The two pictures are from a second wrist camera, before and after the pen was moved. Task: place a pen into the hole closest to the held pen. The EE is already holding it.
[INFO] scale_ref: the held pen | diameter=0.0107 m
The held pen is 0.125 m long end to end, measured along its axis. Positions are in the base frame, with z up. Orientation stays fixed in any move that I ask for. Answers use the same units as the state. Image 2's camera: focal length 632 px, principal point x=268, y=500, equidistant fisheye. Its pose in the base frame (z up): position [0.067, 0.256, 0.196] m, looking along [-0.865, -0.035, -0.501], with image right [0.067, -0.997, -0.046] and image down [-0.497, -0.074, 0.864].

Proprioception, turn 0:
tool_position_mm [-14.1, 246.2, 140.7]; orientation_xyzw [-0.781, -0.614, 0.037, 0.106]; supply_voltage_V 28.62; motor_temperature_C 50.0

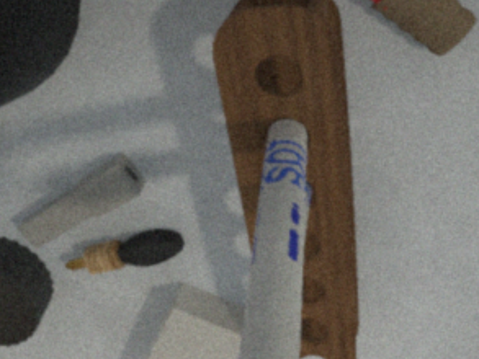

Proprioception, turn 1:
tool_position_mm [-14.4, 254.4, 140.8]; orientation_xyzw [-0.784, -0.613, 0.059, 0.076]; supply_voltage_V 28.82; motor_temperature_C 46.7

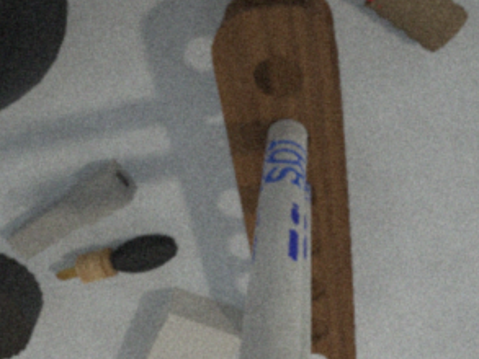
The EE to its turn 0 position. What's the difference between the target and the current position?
[0.3, -8.2, -0.1]
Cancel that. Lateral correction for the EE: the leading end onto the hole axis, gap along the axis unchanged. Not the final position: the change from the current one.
[-2.0, 0.6, 0.0]
